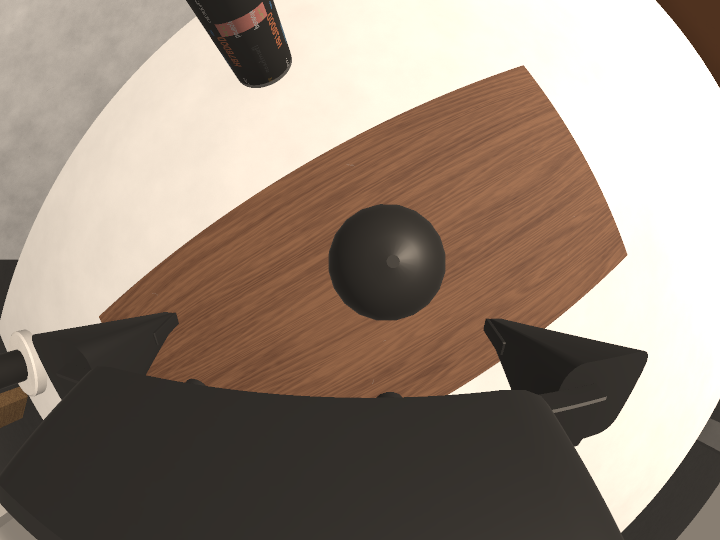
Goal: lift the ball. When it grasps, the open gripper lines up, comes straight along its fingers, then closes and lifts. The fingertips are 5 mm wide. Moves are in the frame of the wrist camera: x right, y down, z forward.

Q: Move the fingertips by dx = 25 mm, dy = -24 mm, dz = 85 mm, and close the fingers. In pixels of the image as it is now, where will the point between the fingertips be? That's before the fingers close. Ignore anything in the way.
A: [380, 260]

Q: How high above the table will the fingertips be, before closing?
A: 44 mm

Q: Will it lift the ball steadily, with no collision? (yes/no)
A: yes

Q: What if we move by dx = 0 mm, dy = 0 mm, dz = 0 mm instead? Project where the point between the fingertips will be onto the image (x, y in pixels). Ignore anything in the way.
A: [322, 324]

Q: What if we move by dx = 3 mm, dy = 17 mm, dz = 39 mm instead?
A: [340, 347]

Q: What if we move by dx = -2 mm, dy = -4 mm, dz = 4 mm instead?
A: [318, 312]

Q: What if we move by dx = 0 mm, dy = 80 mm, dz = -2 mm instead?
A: [329, 512]
